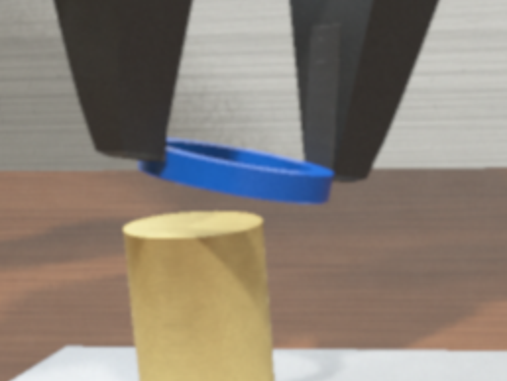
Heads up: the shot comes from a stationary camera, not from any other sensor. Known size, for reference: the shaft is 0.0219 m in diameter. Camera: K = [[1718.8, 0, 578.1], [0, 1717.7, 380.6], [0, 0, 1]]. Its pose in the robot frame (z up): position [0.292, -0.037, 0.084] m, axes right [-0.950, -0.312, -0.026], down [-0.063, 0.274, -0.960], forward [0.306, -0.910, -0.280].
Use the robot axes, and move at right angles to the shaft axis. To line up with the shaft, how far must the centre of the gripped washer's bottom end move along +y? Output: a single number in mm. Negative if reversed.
1.4
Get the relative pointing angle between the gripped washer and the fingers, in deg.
10°
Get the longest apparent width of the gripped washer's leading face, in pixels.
194 px
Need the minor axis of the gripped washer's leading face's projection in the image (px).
21 px
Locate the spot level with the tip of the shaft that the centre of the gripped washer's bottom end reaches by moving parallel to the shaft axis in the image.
(237, 224)
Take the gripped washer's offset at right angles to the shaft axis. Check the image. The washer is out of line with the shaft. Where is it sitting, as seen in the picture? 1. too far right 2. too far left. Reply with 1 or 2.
1
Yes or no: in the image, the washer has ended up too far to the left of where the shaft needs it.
No
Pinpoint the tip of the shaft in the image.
(193, 224)
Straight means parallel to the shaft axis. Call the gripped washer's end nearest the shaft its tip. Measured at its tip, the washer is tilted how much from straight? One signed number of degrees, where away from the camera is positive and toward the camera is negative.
-3°
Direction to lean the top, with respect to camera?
Toward the camera.
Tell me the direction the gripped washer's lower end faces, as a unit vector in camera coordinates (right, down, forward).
[-0.19, 0.96, 0.18]
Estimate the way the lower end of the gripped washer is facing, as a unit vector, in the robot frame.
[0.18, 0.16, -0.97]
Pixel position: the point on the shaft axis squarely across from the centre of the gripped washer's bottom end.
(189, 184)
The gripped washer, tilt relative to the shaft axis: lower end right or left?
Left
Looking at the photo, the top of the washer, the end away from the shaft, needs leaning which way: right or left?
left
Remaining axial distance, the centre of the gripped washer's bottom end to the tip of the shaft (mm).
6.4 mm
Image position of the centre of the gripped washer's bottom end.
(234, 184)
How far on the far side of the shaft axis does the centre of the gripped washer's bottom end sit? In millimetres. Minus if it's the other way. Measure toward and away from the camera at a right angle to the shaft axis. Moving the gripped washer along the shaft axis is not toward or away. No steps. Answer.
-2.5
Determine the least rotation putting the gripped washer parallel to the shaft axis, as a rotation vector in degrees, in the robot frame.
[-9, 10, 0]
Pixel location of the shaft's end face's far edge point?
(193, 212)
